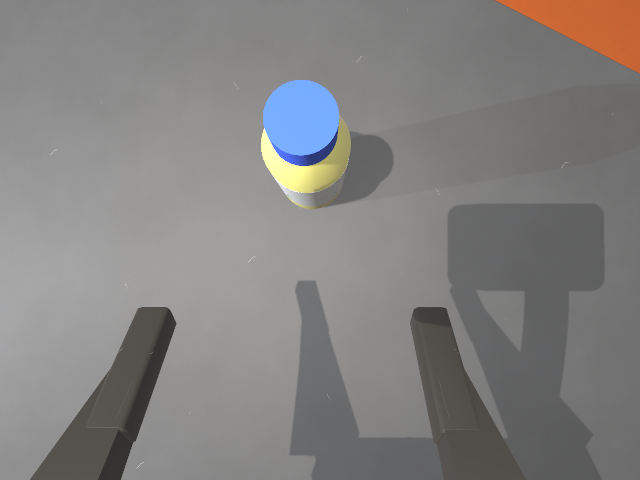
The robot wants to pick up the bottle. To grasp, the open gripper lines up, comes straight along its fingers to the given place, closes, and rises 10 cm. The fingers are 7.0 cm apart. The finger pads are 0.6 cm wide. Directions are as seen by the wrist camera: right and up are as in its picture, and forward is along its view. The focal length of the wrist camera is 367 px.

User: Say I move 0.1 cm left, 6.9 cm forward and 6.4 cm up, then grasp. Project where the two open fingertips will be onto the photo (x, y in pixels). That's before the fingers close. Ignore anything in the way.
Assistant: [228, 154] and [373, 153]

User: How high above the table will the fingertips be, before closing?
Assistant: 6.8 cm

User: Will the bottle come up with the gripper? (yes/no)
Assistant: yes
